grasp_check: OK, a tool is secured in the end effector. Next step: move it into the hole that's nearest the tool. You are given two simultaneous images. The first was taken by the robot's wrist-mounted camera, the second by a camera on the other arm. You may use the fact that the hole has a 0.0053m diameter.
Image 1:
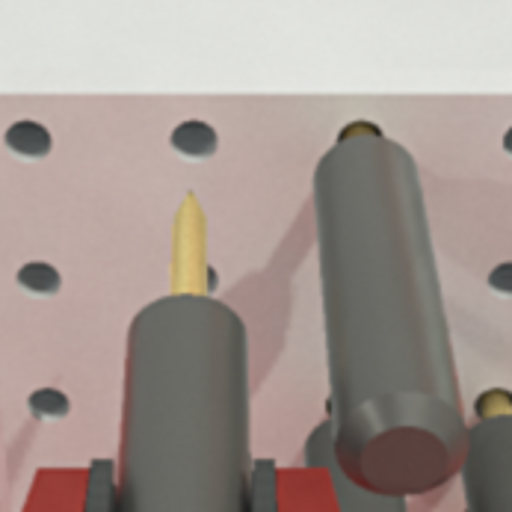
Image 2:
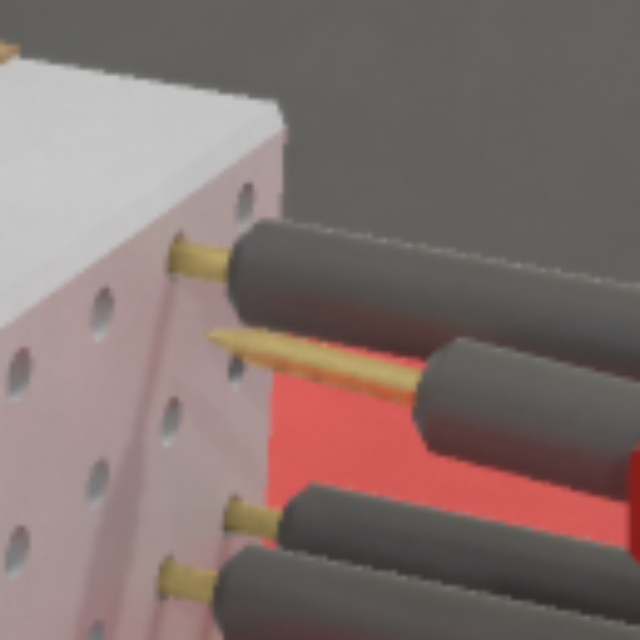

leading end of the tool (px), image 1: [190, 192]
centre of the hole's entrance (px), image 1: [194, 141]
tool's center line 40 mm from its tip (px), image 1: [184, 453]
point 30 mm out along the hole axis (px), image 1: [189, 294]
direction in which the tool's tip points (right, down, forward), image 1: [0.00, -0.62, 0.78]
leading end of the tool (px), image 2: [205, 334]
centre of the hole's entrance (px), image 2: [101, 313]
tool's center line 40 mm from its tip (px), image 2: [598, 434]
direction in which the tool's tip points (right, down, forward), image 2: [-0.93, -0.26, 0.25]
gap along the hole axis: 11 mm
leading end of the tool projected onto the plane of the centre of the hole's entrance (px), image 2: [101, 313]
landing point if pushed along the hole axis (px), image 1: [192, 141]
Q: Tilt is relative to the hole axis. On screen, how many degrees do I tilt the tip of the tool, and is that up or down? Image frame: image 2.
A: 3°, down
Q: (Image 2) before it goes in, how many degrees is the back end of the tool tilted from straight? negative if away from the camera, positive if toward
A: -2°
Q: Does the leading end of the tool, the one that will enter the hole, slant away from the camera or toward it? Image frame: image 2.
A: toward
